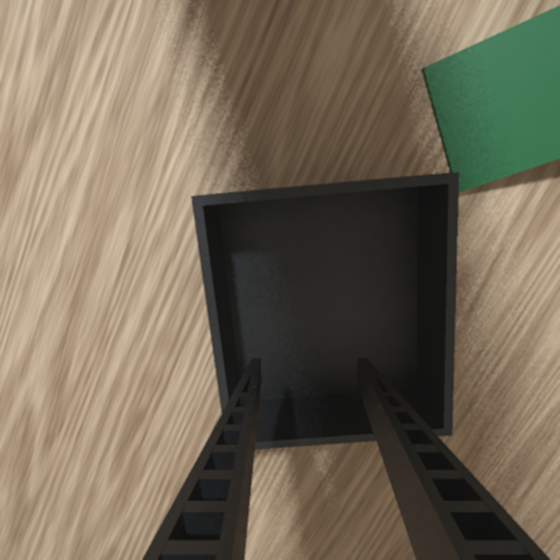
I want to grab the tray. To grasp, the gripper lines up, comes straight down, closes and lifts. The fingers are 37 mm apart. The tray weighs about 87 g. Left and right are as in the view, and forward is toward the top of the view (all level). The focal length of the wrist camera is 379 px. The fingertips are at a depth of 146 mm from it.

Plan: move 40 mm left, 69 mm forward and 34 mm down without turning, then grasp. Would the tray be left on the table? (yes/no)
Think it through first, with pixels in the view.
Open fingertips: [171, 186] and [257, 185]
Their height above the table: 22 mm
Way in: a finger hits the tray at [264, 199].
Answer: yes

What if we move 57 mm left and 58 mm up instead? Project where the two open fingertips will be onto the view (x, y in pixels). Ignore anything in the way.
[8, 486] and [164, 486]

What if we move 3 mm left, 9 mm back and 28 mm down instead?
[258, 360] and [338, 359]

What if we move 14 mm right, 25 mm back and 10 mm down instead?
[295, 414] and [382, 414]

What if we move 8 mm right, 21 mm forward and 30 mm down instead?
[282, 297] and [365, 297]
